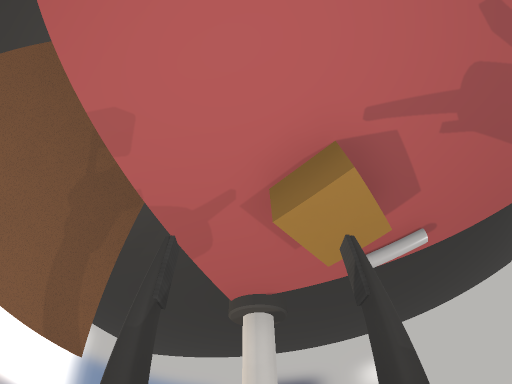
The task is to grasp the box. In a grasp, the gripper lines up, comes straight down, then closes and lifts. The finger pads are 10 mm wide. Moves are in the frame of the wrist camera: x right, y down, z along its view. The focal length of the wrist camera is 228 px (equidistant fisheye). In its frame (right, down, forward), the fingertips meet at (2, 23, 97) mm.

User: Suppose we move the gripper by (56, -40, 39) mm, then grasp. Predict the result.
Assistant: It slips out as the fingers close.
